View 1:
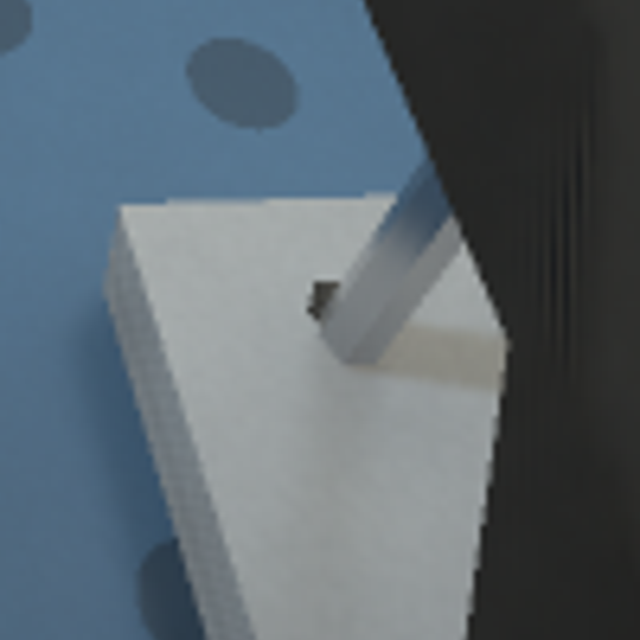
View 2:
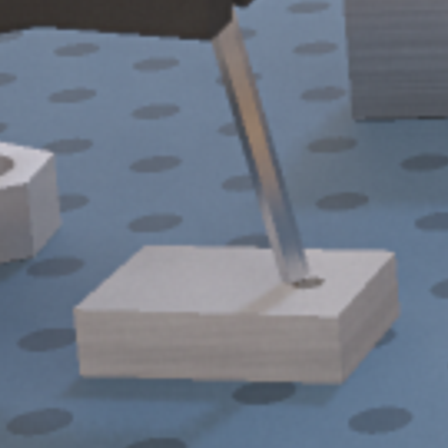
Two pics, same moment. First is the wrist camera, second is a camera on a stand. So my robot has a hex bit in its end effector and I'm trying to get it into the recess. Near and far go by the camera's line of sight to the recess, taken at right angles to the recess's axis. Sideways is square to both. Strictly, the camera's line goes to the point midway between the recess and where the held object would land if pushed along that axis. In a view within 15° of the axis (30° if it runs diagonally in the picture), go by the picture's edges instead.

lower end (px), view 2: (296, 278)
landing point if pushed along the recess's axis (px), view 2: (296, 281)
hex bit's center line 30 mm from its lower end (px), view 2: (227, 40)
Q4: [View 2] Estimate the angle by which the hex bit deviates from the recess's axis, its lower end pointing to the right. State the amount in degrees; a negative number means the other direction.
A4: 10.2
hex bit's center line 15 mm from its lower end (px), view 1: (437, 210)
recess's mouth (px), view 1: (343, 311)
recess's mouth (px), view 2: (309, 283)
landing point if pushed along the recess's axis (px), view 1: (347, 341)
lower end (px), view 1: (348, 336)
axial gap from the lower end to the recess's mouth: 0.4 mm
